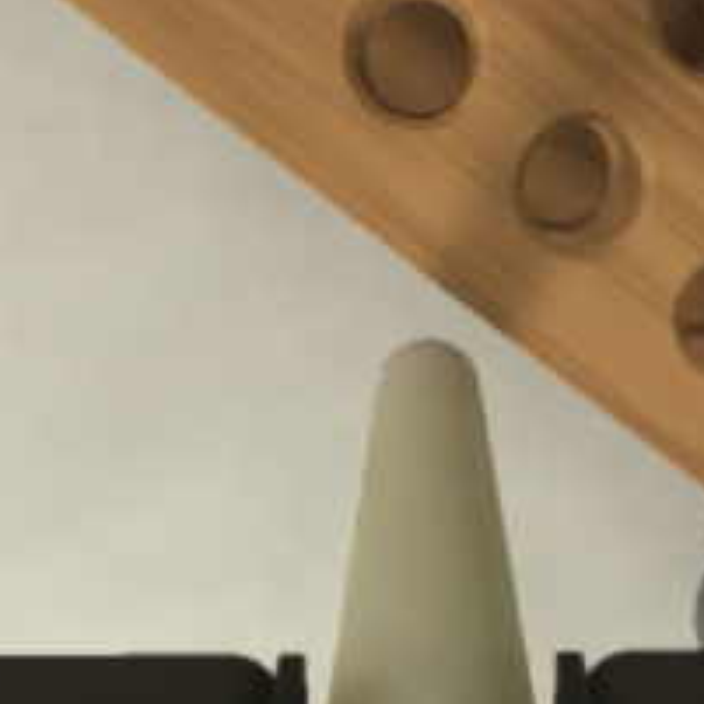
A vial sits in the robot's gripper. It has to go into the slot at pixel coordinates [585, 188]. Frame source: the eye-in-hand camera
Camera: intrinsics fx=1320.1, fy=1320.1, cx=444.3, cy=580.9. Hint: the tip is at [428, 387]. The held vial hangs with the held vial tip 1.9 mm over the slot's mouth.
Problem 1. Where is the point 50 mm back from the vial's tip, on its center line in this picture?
[430, 557]

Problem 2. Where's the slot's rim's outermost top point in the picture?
[587, 123]

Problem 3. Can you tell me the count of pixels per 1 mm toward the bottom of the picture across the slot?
10.7

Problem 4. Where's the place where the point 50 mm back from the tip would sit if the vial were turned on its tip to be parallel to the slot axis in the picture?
[430, 557]

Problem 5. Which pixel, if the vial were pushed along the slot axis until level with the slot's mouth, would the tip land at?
[428, 383]

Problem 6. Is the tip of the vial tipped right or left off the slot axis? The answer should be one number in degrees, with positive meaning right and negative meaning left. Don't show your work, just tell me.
0.0

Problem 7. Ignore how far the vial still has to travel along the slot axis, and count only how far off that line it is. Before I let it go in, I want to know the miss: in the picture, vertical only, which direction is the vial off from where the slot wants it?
Down

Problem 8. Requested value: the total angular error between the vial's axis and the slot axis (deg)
0.0 deg
